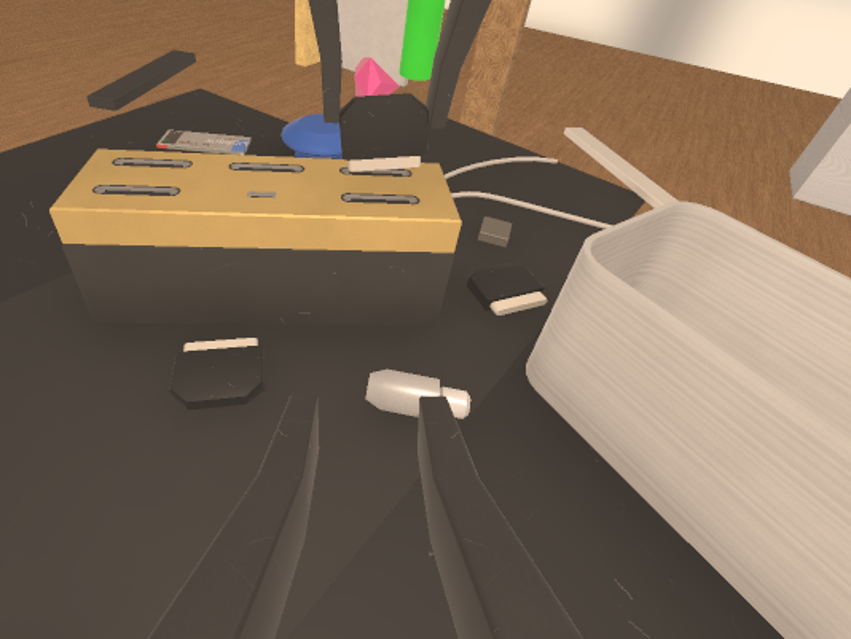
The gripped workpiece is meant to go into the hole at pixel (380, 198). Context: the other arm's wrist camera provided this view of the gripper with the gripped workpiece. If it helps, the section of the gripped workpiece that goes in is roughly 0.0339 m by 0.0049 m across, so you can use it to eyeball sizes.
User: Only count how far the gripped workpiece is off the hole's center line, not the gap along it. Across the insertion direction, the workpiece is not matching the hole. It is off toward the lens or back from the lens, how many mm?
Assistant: Back from the lens, 14 mm.
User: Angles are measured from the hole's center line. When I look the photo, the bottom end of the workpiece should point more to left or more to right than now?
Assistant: left
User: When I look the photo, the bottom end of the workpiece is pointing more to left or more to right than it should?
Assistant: right
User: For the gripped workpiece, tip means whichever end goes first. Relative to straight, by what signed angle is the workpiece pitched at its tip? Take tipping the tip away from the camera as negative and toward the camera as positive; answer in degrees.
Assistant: +3°
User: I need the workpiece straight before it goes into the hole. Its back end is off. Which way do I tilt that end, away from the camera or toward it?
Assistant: Toward the camera.
